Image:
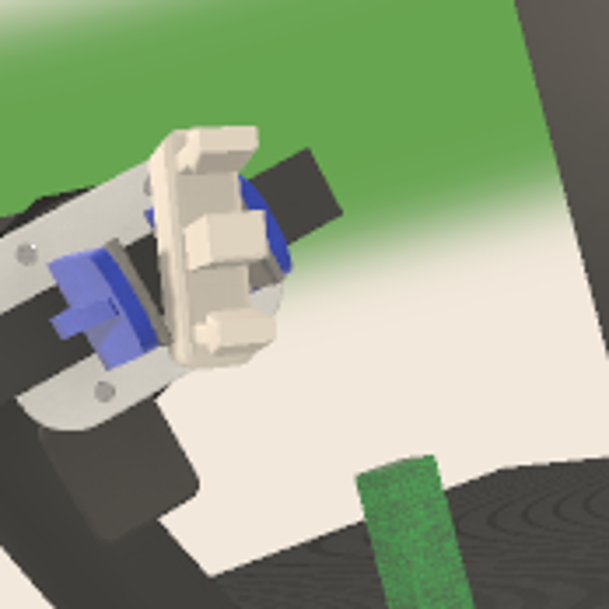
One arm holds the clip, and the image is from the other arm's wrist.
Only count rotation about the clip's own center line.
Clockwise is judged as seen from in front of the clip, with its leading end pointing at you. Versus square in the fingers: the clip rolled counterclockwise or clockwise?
clockwise

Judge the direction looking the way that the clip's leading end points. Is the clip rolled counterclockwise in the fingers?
yes

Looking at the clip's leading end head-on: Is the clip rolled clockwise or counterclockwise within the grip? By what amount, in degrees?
23° clockwise

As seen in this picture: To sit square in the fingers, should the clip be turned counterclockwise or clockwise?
counterclockwise

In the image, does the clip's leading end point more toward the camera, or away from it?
toward
